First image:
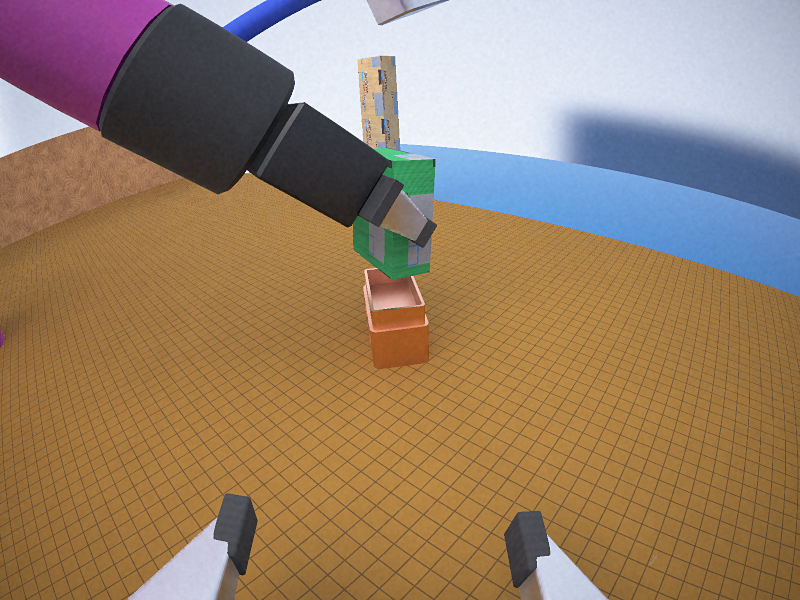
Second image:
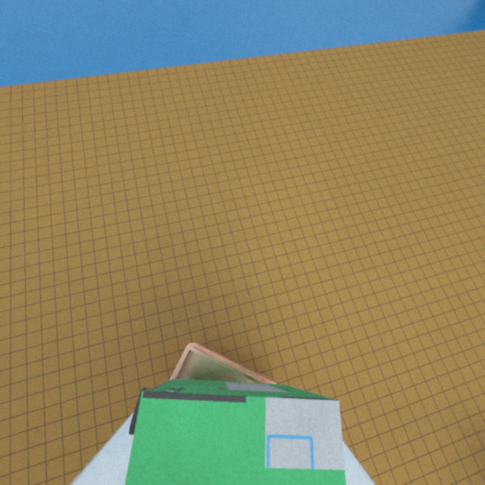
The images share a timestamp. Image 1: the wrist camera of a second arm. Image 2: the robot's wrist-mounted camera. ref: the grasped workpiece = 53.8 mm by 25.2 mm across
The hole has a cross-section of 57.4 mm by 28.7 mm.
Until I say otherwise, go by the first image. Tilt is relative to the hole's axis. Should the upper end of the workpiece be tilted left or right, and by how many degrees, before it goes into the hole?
Left, 4 degrees

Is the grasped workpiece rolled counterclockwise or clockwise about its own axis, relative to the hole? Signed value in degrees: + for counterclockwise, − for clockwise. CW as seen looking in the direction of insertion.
21

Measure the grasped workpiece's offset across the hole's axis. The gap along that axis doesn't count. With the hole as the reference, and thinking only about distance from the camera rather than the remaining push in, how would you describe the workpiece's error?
Closer to the camera than the target

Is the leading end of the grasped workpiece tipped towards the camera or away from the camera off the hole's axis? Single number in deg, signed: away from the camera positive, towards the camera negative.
-1

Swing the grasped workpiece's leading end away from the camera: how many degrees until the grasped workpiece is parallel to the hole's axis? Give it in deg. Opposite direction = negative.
1
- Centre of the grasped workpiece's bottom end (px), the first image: [389, 260]
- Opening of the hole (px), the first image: [391, 285]
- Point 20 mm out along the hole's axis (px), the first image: [389, 257]
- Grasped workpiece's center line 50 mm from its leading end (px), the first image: [390, 181]
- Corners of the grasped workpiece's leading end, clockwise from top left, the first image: [353, 250], [386, 244], [429, 272], [392, 280]
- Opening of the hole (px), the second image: [224, 399]
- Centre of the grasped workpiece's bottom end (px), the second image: [227, 411]
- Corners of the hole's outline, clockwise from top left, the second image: [189, 349], [282, 396], [262, 454], [163, 402]
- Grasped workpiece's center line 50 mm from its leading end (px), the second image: [235, 437]
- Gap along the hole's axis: 19.0 mm
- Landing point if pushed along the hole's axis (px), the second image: [226, 402]
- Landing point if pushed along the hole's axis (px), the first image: [390, 287]

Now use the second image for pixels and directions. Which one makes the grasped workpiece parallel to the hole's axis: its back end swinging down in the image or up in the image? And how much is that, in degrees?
Down, 4°

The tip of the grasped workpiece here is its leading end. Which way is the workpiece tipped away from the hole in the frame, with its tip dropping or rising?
dropping
